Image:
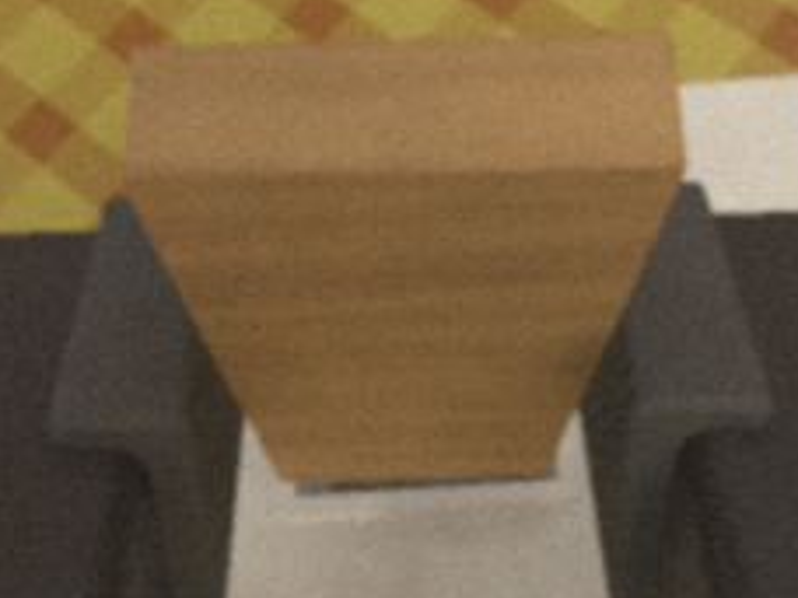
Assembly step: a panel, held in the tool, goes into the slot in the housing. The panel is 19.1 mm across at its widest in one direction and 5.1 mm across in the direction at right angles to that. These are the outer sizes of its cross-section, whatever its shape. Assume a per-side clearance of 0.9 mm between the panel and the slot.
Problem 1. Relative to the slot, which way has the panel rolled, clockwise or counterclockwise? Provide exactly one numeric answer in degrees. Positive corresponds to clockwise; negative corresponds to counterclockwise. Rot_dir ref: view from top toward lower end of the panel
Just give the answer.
1
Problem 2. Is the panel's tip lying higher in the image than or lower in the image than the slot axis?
lower
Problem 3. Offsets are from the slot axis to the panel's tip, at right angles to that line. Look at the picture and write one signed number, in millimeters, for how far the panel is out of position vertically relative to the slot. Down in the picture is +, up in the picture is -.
+2 mm
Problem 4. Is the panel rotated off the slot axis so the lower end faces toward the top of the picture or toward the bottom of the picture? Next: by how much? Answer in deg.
up, 1°
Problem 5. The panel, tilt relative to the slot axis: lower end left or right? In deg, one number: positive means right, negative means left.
-4
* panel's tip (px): (412, 443)
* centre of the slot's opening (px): (424, 444)
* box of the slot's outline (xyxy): [293, 393, 559, 497]
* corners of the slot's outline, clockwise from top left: (293, 410), (551, 393), (559, 480), (294, 497)
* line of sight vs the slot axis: 13°
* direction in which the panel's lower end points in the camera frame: [0.00, 0.41, 0.91]
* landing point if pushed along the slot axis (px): (420, 468)
